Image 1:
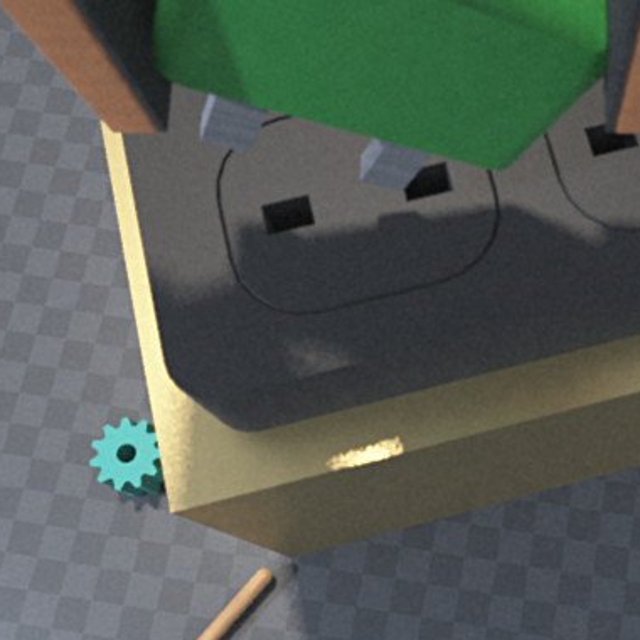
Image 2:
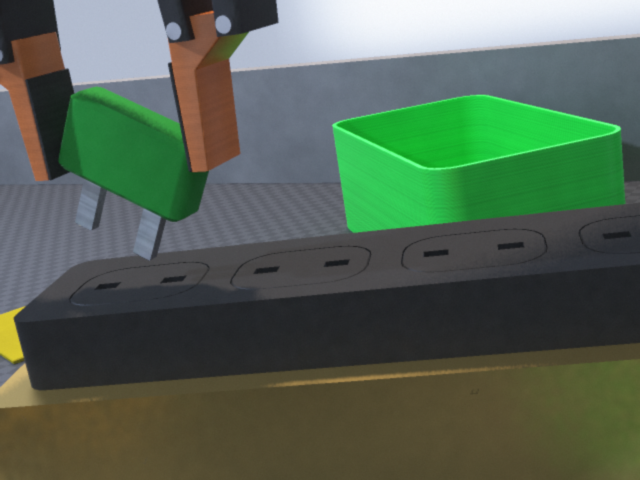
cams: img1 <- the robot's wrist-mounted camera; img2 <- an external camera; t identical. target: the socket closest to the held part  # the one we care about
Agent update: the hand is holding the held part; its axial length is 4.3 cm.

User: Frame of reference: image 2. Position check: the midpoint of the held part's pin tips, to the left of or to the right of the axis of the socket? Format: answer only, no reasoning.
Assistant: left
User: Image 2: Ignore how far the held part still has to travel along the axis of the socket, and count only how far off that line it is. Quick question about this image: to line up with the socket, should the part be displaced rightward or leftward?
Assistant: It should be displaced rightward.
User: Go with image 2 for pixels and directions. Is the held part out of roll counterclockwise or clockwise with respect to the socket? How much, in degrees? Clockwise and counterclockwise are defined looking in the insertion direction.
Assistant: clockwise, 15°
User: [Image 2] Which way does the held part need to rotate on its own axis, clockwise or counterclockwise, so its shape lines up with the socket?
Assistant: counterclockwise
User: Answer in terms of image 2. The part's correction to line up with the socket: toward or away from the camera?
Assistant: Toward
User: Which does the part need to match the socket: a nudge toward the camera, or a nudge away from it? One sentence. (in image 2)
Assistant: It needs a nudge toward the camera.
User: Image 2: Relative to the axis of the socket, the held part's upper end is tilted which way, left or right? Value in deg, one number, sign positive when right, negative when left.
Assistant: 22
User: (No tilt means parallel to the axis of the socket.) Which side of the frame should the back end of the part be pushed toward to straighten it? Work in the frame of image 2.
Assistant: Left
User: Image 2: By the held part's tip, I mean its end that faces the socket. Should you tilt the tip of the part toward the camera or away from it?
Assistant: toward
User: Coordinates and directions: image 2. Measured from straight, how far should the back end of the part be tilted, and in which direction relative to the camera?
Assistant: 17°, away from the camera
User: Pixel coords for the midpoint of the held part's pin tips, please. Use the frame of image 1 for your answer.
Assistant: (305, 156)
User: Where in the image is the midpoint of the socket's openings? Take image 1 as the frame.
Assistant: (357, 198)
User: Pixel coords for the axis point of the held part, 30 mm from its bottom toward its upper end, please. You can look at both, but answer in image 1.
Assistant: (382, 24)
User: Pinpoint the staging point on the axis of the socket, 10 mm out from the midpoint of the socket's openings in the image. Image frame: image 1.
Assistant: (347, 164)
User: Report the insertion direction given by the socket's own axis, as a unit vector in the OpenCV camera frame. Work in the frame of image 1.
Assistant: [0.00, 0.24, 0.97]
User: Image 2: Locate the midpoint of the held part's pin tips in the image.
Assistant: (115, 240)
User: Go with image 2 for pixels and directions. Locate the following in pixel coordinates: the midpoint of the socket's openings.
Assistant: (140, 282)
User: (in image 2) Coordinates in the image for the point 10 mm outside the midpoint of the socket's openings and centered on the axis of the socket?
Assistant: (133, 252)
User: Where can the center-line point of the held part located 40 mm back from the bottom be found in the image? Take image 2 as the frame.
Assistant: (142, 124)
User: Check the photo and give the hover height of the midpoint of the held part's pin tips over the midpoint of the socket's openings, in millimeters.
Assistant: 14.6 mm
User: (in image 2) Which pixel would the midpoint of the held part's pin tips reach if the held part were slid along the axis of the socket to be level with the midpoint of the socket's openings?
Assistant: (125, 284)
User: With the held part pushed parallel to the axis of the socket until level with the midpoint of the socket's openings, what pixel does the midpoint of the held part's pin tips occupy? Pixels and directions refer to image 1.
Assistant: (325, 205)
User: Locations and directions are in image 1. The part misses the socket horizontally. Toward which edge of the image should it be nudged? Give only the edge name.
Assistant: right
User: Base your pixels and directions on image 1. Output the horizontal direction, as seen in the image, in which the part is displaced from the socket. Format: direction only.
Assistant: left
